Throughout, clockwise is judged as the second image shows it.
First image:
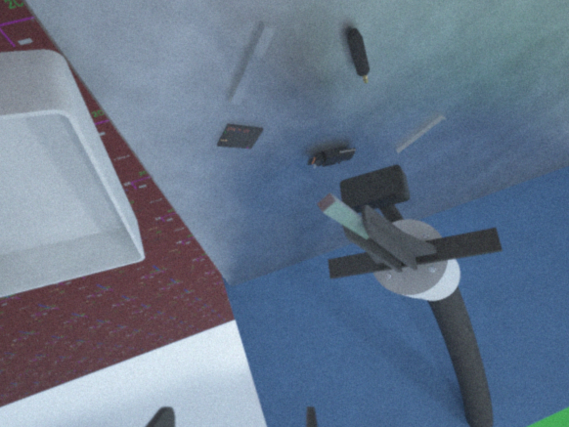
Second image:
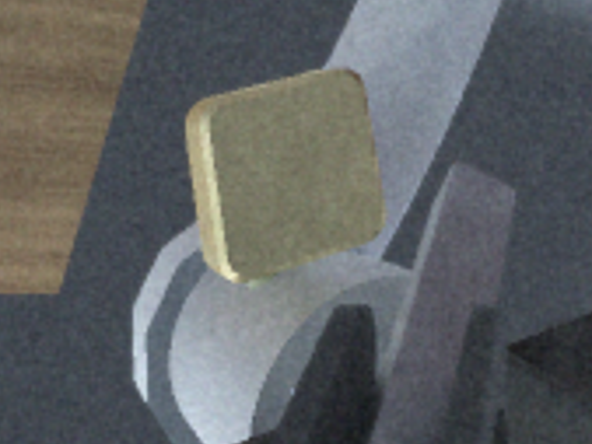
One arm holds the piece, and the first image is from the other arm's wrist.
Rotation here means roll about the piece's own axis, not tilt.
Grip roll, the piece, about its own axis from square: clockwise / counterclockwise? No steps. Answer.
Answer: Clockwise
